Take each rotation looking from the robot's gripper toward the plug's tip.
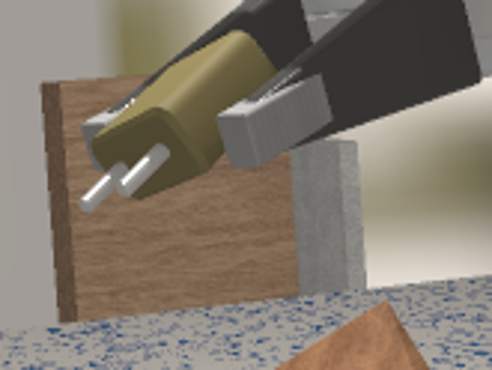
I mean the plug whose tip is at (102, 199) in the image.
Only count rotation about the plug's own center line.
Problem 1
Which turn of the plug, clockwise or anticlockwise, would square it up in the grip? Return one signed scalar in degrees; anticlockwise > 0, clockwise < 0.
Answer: 17
